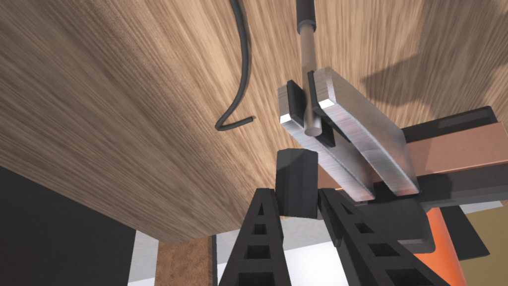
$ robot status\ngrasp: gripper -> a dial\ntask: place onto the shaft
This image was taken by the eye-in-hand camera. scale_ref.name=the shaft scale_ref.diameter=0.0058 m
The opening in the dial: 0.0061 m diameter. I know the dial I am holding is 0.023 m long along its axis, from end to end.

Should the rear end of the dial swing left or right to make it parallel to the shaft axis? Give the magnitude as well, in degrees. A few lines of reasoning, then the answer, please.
Leading end at (297, 152)
20 mm back along its center line: (295, 208)
If it were straight, that would be at (298, 206)
The difference has a component of 3.9 px left
At about 2.99 px/mm, that's 3.9 / 2.99 = 1.3 mm
Its rear end leans asin(1.3 / 20) = 4° that way, so its leading end points right
Final answer: right, 4°
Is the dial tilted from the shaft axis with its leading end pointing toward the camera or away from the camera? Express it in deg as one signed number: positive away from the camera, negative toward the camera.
-16
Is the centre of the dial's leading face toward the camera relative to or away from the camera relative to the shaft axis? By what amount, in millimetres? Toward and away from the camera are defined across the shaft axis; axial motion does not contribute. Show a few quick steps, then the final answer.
Leading end at (297, 152), shaft at (313, 131)
Gap along the axis ≈ 2.2 mm
Pushed straight on, it lands at (297, 147)
Its miss has a component of 15.2 px away from the camera
Scale that way ≈ 1.48 px/mm
Offset = 15.2 / 1.48 = 10.3 mm
Final answer: away, 10.3 mm
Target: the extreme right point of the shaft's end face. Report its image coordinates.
(322, 131)
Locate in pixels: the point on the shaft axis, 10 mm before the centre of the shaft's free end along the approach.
(314, 158)
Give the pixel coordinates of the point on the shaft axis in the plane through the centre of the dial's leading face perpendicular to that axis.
(313, 137)
